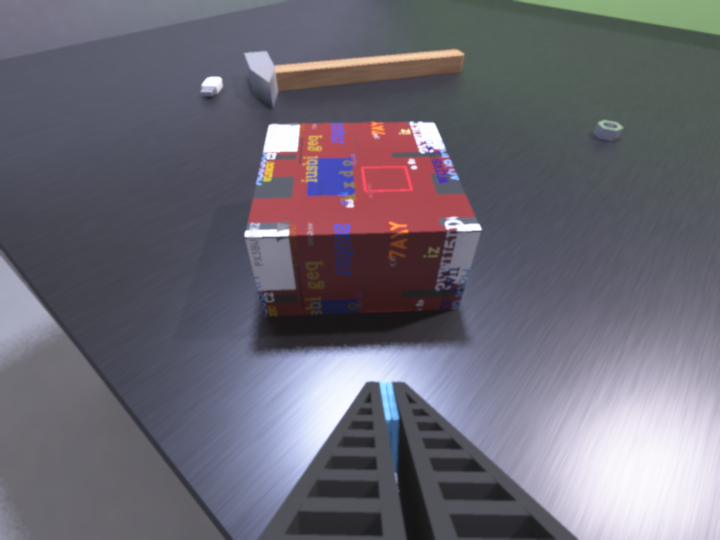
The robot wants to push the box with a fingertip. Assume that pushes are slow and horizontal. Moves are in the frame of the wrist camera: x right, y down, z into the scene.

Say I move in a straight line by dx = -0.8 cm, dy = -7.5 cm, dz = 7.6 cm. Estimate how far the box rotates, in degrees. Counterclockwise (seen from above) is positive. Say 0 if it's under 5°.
0

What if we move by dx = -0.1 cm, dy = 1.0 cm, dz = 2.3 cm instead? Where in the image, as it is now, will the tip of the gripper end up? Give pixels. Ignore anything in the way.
[379, 409]

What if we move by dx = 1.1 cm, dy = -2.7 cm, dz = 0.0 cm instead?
[415, 327]

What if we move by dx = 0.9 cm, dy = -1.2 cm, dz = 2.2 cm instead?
[403, 357]
